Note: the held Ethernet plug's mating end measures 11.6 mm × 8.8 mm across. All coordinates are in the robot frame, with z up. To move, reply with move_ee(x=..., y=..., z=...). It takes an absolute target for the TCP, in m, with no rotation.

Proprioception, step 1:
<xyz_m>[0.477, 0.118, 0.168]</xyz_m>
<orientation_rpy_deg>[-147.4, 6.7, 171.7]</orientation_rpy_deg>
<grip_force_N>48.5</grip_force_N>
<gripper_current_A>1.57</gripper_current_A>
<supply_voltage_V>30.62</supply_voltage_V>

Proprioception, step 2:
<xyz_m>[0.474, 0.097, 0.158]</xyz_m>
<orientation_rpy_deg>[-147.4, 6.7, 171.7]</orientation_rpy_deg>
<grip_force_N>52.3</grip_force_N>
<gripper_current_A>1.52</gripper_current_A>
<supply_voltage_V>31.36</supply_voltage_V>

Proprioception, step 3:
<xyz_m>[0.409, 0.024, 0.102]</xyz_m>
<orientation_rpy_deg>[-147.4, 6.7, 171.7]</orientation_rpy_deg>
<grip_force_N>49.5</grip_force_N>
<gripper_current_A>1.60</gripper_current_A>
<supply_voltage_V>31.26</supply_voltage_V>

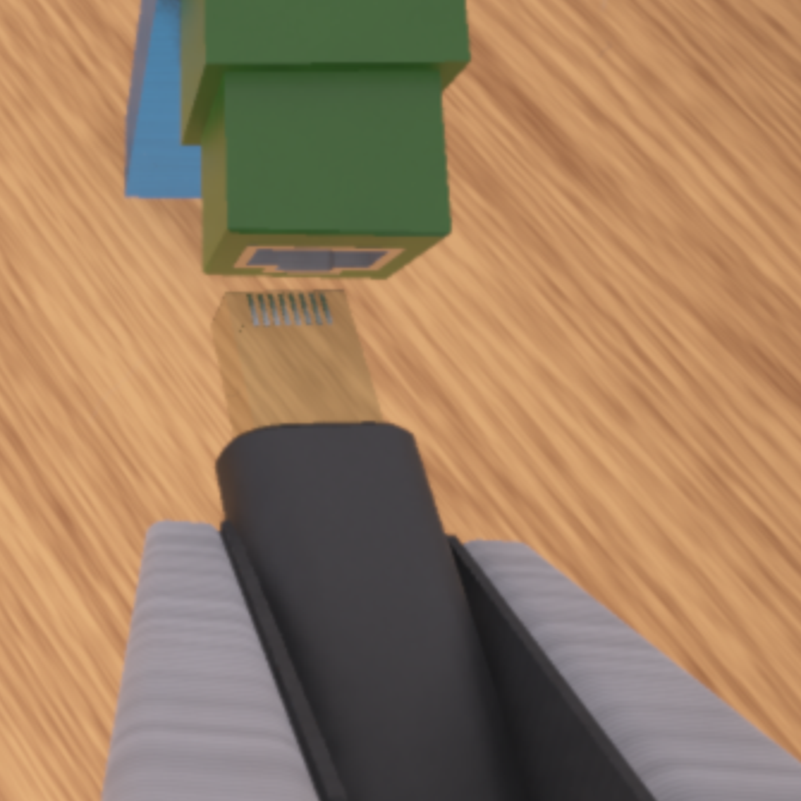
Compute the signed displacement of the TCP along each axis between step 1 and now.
[-0.068, -0.094, -0.066]
